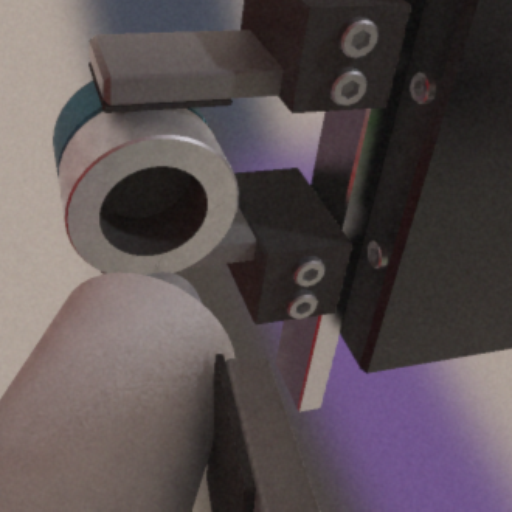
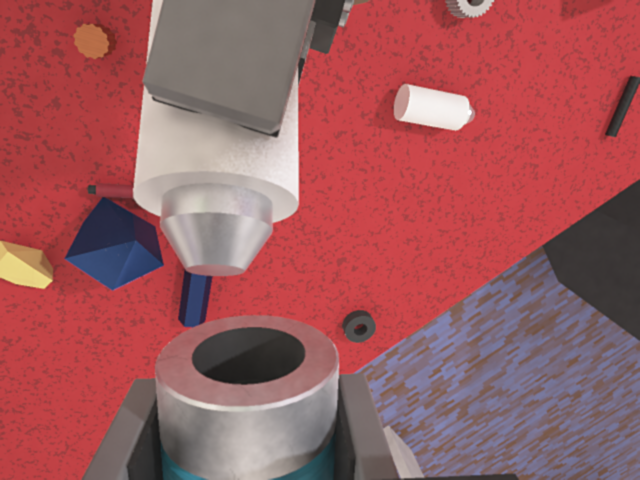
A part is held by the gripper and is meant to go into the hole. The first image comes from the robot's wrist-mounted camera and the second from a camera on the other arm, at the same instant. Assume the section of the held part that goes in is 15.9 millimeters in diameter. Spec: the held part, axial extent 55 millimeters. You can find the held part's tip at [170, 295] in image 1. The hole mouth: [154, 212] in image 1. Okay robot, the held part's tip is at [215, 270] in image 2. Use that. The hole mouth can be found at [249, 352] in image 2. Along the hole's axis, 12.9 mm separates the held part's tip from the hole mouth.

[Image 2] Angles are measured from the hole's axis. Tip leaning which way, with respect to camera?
Toward the camera.
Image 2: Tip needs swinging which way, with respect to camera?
Away from the camera.
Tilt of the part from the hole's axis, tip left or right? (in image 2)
left
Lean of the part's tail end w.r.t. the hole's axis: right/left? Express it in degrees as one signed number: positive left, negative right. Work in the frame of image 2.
-3
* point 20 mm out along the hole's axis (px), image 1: [186, 306]
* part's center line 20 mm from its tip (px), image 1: [116, 408]
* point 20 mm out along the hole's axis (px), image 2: [248, 222]
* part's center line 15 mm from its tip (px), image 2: [220, 172]
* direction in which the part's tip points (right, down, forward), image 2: [0.01, 0.96, -0.26]
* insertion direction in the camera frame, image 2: [-0.03, 0.96, 0.27]
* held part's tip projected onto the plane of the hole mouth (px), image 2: [218, 352]
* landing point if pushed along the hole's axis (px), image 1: [151, 237]
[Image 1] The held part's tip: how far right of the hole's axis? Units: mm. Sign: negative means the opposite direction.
-1.5
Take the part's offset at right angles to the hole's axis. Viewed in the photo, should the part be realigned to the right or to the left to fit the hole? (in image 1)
Right
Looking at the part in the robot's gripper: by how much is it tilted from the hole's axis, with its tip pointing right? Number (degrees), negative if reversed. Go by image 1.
+29
